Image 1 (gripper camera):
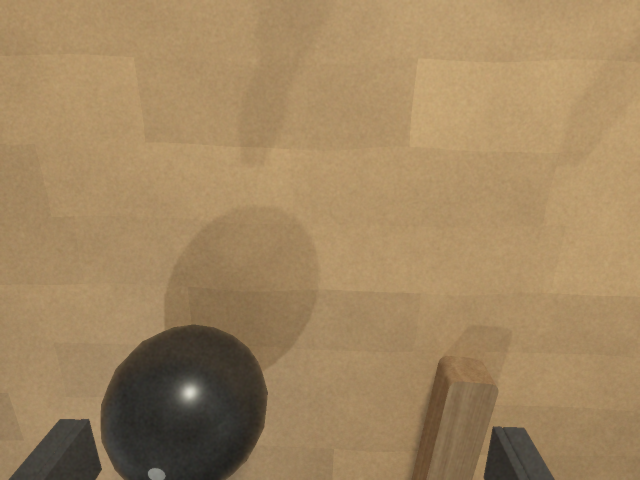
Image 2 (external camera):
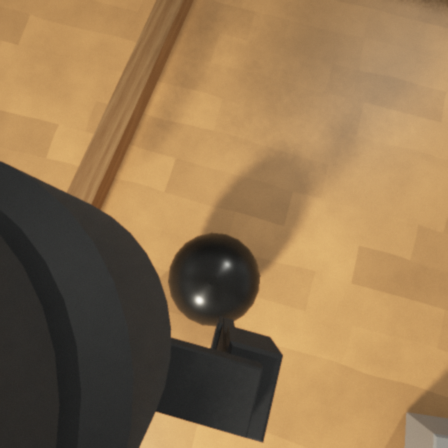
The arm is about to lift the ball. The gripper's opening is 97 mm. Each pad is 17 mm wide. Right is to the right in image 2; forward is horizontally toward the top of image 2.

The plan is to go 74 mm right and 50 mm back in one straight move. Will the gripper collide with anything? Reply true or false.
false
